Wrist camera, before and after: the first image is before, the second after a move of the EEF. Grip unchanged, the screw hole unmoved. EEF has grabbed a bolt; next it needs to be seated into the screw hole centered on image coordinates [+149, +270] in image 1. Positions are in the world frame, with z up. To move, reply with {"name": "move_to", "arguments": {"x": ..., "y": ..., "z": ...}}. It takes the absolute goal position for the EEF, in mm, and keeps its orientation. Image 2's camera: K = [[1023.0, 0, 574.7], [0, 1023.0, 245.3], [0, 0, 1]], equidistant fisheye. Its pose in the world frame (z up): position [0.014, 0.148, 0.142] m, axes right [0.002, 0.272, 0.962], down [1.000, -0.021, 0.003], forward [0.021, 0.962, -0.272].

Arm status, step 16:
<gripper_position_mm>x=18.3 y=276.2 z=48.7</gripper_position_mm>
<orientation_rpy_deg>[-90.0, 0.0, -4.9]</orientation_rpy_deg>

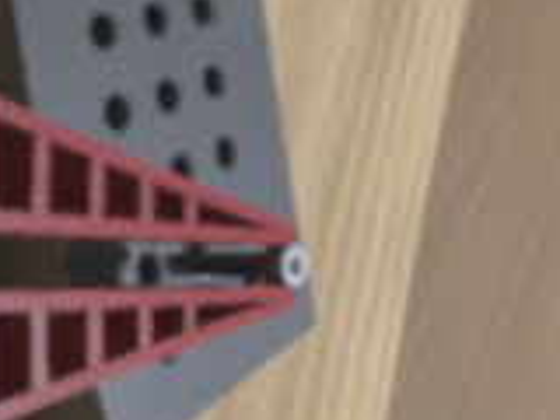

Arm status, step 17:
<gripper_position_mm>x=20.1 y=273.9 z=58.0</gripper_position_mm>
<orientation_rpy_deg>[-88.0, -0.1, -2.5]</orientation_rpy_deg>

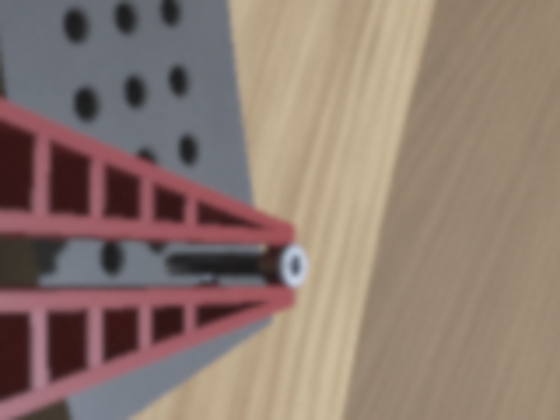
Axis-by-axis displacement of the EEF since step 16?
x=1.8 y=-2.3 z=9.3
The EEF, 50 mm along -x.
{"name": "move_to", "arguments": {"x": -29.9, "y": 273.9, "z": 58.0}}
